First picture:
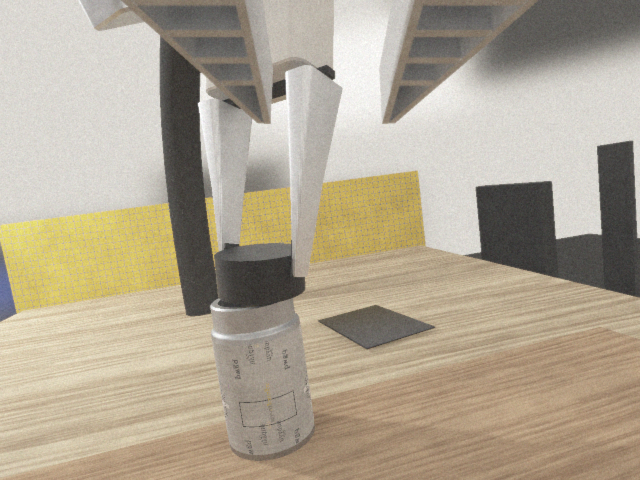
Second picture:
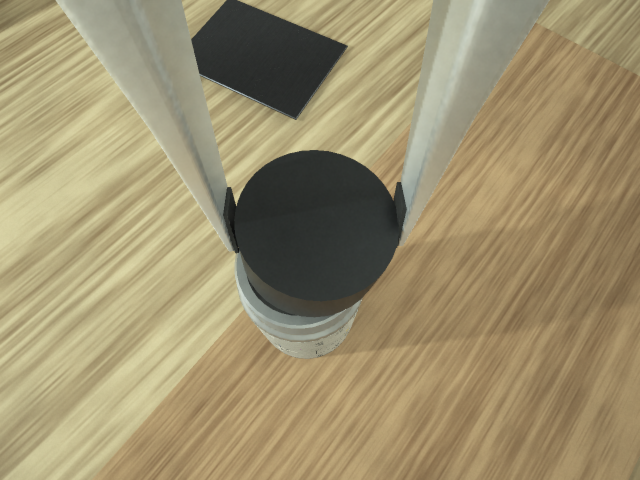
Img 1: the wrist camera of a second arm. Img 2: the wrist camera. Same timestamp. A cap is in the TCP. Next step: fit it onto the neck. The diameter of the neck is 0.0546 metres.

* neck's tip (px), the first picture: (251,297)
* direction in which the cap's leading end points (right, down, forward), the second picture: [-0.09, 0.37, 0.92]
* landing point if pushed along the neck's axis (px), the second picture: (312,249)
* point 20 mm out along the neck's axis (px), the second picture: (296,245)
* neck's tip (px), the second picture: (299,262)
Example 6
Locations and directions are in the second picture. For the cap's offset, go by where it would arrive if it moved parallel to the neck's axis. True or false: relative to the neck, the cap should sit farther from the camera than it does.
False
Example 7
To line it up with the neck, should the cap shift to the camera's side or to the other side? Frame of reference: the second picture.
the camera's side
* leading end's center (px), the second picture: (312,247)
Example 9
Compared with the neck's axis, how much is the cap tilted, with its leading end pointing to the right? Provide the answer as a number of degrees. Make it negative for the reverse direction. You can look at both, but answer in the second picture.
-5
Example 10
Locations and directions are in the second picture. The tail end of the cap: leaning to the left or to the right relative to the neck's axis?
right
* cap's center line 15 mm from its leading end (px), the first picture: (260,269)
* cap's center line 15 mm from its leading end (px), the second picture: (315,233)
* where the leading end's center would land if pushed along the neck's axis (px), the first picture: (263,295)
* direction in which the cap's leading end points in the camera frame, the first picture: [0.06, 0.98, 0.17]
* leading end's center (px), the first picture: (262,291)
